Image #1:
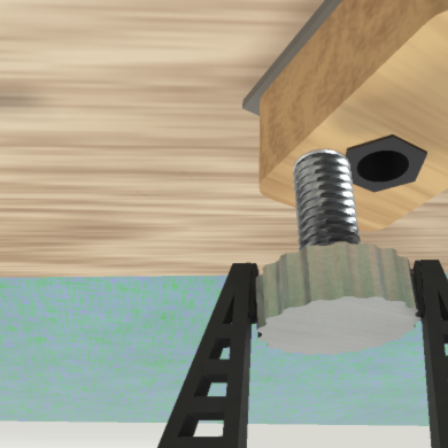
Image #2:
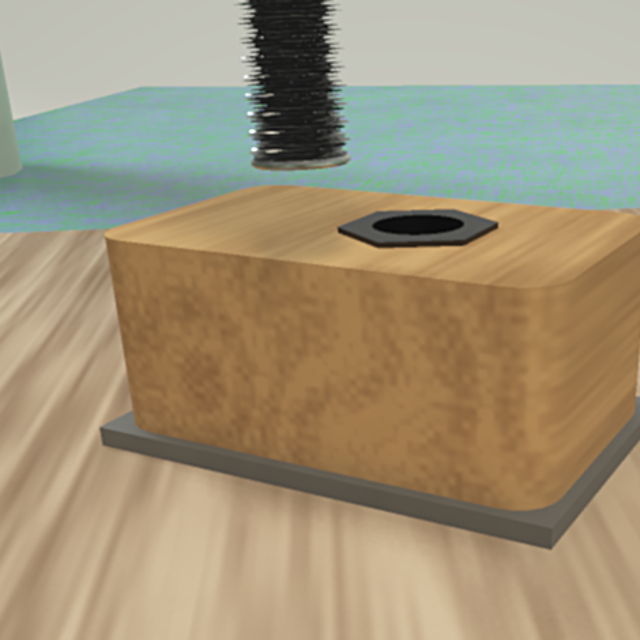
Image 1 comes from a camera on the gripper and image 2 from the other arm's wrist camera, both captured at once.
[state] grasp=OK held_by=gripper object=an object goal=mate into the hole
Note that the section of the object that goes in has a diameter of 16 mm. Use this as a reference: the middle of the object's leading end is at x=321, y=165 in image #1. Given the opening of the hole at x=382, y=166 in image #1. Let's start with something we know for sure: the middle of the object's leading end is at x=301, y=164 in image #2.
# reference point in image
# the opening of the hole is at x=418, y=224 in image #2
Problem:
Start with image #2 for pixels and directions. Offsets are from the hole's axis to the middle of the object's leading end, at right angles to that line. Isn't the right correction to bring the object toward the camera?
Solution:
No
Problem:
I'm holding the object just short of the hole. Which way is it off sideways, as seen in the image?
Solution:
Left.
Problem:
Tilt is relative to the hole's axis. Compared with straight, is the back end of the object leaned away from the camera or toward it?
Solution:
Away from the camera
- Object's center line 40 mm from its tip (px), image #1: x=335, y=299
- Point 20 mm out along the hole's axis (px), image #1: x=388, y=220
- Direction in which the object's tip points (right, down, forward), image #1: [-0.10, -0.89, 0.44]
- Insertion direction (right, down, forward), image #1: [-0.05, -0.90, 0.43]
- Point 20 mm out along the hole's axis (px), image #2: x=416, y=106
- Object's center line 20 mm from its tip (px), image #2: x=289, y=21
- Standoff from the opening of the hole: 14.6 mm
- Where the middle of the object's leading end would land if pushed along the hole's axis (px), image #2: x=307, y=258
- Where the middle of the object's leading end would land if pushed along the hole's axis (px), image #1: x=319, y=123
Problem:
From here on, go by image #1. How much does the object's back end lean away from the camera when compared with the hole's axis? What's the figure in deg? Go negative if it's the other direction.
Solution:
0
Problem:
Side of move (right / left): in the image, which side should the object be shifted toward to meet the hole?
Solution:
Right
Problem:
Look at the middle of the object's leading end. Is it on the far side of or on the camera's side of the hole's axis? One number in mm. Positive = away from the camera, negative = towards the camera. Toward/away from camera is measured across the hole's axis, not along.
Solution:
-23.1
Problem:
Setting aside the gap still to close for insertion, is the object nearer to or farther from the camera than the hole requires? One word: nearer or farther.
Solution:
nearer
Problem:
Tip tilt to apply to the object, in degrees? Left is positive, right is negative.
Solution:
-3°
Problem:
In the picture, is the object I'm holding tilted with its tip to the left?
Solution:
Yes
